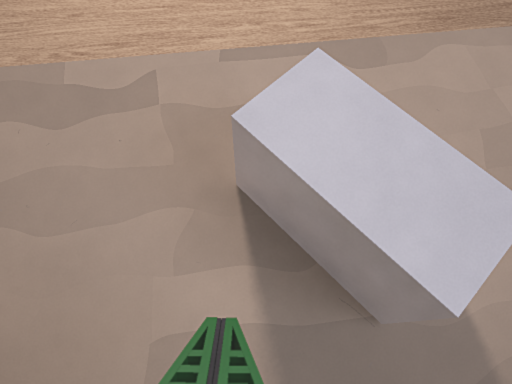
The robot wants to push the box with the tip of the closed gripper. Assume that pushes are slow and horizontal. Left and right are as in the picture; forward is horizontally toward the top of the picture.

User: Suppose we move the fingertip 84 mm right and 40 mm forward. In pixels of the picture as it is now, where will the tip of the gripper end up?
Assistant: (419, 231)

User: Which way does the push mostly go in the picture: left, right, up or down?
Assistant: right

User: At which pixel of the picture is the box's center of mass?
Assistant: (351, 194)

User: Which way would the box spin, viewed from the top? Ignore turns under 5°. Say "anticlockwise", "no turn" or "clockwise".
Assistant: anticlockwise

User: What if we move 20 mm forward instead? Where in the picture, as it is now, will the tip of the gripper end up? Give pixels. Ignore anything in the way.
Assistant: (223, 275)

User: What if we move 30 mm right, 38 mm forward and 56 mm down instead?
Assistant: (282, 260)

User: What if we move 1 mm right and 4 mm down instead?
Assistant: (225, 329)

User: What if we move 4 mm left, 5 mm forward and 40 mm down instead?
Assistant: (219, 318)

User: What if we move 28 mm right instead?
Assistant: (293, 329)

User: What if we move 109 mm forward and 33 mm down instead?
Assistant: (232, 133)
